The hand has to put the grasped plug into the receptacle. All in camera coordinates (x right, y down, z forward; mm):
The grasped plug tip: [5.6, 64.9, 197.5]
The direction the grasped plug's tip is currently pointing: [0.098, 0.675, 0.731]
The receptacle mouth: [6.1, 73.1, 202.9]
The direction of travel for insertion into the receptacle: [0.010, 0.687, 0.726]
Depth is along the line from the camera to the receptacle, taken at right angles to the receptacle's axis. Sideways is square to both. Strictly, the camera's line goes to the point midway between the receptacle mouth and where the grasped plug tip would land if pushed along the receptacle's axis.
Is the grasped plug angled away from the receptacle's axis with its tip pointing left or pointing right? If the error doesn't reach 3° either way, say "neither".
right

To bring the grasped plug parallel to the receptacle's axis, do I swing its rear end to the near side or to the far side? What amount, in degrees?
1° to the far side

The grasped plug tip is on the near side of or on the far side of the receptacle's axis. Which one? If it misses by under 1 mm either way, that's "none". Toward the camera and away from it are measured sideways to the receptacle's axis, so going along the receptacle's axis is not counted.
far side

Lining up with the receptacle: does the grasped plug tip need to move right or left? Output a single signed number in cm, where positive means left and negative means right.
-0.06
